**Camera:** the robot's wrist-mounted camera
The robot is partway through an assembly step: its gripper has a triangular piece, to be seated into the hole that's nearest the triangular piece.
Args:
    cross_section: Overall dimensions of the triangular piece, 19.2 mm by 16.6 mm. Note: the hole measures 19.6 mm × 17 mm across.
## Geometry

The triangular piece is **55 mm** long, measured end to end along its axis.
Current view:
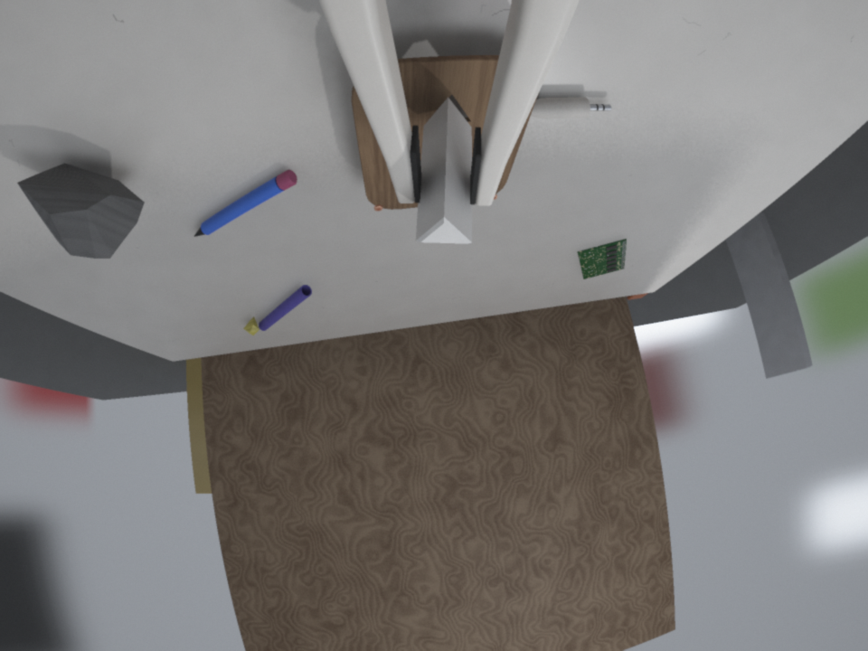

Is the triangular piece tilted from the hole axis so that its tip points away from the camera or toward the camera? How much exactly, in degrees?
Away, 3°

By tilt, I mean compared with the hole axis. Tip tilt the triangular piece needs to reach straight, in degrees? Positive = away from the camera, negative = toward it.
-3°

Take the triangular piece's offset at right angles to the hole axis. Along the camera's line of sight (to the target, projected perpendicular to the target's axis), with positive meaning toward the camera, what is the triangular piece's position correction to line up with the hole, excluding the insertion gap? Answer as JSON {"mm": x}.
{"mm": -4}

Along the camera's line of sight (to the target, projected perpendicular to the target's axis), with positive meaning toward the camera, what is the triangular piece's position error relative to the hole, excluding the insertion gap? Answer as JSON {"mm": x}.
{"mm": 4}

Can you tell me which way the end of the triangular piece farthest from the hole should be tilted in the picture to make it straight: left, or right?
Right

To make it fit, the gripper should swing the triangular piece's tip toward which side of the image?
Left

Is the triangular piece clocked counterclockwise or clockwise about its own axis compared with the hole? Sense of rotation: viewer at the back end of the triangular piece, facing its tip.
Counterclockwise

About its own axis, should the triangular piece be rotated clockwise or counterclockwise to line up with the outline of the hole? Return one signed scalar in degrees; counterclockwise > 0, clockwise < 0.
-4
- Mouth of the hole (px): [449, 113]
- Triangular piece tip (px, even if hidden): [447, 115]
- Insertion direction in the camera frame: [-0.15, -0.95, 0.26]
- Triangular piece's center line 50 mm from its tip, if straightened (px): [472, 223]
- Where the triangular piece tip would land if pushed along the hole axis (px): [446, 107]
